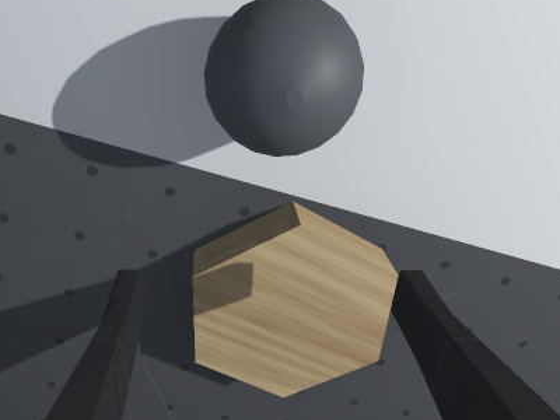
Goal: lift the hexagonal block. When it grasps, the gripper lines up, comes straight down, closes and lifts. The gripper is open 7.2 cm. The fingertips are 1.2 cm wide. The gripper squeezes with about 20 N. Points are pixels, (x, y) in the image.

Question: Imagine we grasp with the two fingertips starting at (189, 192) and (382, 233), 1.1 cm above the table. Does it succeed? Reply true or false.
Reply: false
